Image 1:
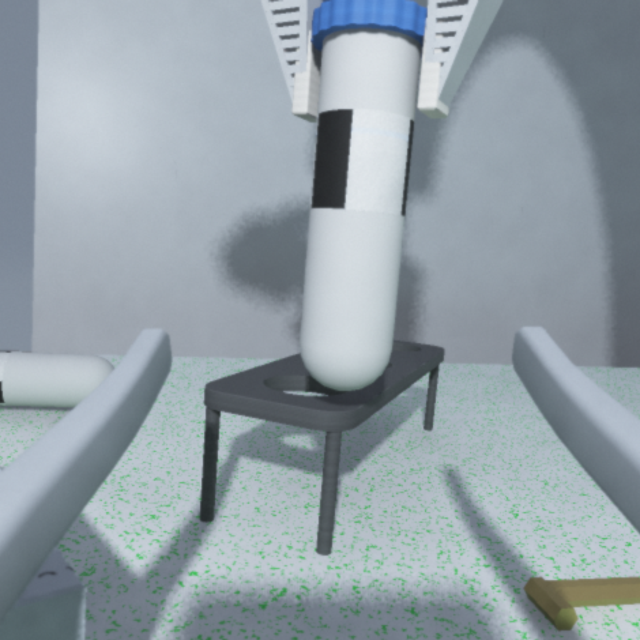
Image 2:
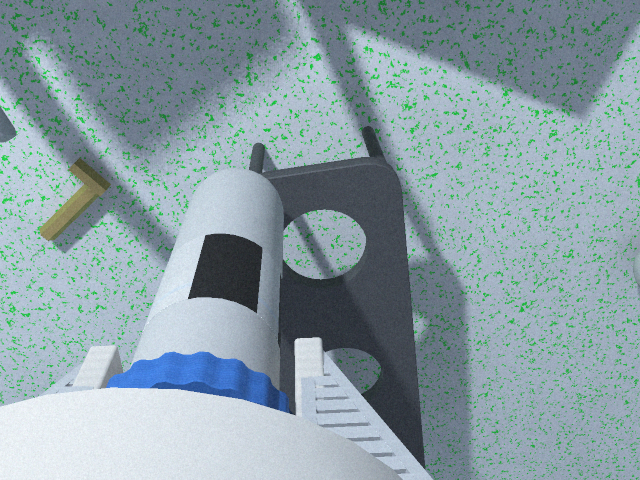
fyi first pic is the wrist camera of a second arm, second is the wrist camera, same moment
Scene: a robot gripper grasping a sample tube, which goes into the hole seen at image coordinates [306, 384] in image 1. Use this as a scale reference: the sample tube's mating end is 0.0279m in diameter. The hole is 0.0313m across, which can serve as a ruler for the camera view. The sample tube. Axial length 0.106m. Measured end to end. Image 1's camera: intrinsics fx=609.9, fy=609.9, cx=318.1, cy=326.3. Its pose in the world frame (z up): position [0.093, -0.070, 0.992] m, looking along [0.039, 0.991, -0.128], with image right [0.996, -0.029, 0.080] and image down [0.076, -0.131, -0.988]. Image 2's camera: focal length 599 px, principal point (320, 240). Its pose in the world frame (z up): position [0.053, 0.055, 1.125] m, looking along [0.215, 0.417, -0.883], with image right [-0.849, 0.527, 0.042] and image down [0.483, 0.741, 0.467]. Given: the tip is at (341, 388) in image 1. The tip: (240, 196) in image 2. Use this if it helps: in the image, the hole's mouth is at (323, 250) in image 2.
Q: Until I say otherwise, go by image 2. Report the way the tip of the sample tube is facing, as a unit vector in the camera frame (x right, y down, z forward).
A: [-0.04, -0.47, 0.88]

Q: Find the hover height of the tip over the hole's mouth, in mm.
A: 8

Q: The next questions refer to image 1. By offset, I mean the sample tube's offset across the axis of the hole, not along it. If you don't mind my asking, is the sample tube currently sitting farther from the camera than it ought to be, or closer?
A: closer

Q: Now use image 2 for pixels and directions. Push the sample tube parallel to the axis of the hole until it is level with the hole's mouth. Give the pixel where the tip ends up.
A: (242, 187)

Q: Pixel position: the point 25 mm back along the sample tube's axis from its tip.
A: (233, 232)

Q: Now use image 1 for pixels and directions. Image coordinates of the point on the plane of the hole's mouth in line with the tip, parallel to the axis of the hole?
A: (339, 412)

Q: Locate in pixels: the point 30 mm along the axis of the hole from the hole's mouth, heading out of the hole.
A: (313, 302)

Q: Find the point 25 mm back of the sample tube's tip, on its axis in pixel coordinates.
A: (348, 307)

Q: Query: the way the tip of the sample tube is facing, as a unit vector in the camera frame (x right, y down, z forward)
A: [-0.08, 0.99, 0.13]

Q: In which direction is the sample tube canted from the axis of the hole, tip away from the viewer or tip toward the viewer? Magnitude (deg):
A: 0.0°
